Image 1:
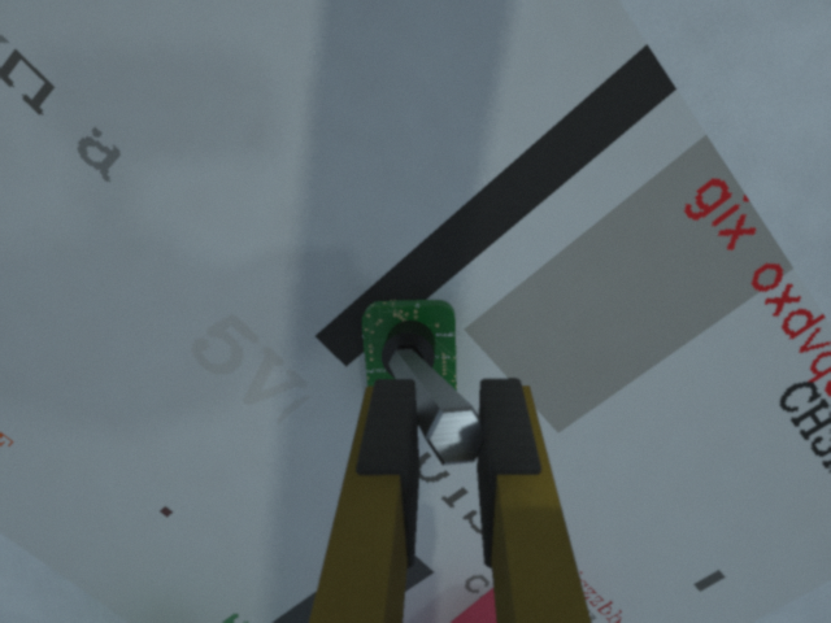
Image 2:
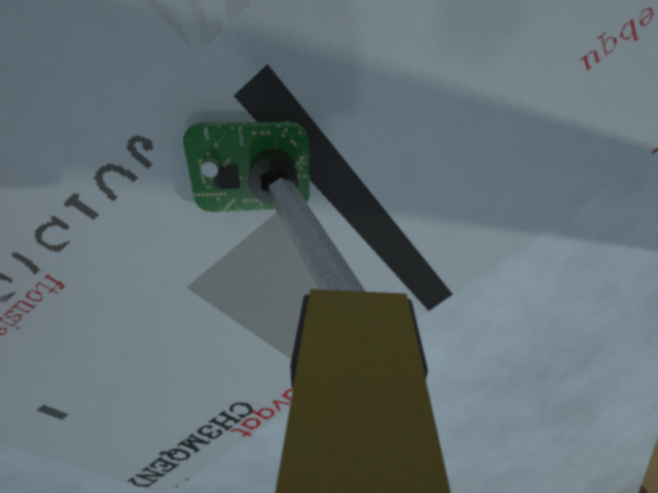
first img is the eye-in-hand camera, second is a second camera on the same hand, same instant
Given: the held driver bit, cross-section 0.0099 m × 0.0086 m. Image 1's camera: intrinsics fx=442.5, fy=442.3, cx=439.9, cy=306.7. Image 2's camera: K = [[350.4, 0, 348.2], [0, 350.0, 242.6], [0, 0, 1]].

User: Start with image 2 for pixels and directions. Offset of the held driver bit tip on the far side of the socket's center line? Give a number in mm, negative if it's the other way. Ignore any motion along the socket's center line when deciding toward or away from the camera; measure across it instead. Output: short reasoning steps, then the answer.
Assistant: Image 2: tip at (280, 189), socket at (273, 182)
Image 1: tip at (403, 362), socket at (408, 357)
Let g be the gap along the axis, d the offset away from image 2's camera, and s the offset to the right in image 2
s ≈ 2.3 mm
In image 2 it looks 2.5 mm out along the axis: 0.33 g + 0.94 d - 0.02 s = 2.5
In image 1 it looks 1.8 mm out along the axis: 0.41 g - 0.2 d - 0.89 s = 1.8
Solving: g = 9.1 mm, d = -0.5 mm
Answer: -0.5
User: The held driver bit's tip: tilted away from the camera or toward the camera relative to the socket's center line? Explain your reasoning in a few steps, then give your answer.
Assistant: Tip at (280, 189)
30 mm back along its center line: (313, 242)
If it were straight, that would be at (283, 228)
The difference has a component of 18.9 px away from the camera
At about 3.12 px/mm, that's 18.9 / 3.12 = 6.1 mm
Its rear end leans asin(6.1 / 30) = 12° that way, so its tip points toward the camera
Answer: Toward
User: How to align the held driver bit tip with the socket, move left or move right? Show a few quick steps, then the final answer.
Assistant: Tip at (280, 189), socket at (273, 182)
Gap along the axis ≈ 9.0 mm
Pushed straight in, it lands at (279, 180)
Its miss has a component of 6.3 px right
Scale that way ≈ 2.77 px/mm
Offset = 6.3 / 2.77 = 2.3 mm
Answer: Left
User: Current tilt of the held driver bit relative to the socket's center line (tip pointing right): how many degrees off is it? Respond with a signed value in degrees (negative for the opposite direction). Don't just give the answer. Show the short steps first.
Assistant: Tip at (280, 189)
30 mm back along its center line: (313, 242)
If it were straight, that would be at (283, 228)
The difference has a component of 29.0 px right
At about 3.57 px/mm, that's 29.0 / 3.57 = 8.1 mm
Its rear end leans asin(8.1 / 30) = 16° that way, so its tip points left
Answer: -16
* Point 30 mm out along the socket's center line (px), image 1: (399, 401)
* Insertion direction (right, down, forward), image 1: [0.01, -0.30, 0.95]
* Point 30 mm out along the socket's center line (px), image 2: (274, 216)
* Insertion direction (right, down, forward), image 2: [-0.20, -0.49, 0.85]
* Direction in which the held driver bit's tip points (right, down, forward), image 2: [-0.44, -0.62, 0.65]
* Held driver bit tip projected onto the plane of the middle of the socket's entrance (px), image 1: (406, 351)
